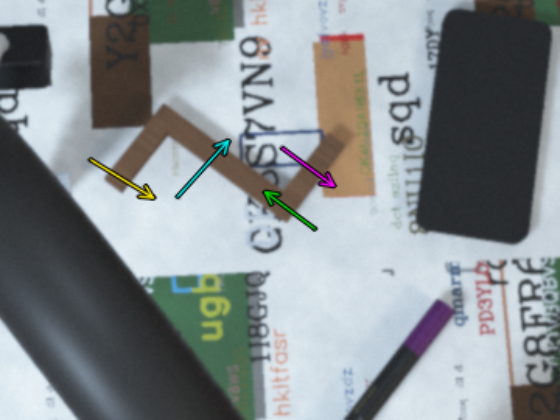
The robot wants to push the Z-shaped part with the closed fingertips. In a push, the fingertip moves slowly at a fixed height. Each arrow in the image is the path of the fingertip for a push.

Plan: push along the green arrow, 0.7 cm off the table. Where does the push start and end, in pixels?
From (314, 228) to (265, 192)

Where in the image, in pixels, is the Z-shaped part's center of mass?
(224, 163)

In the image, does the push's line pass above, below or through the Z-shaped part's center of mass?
Through it

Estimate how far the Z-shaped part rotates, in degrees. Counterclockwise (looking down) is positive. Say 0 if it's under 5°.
0
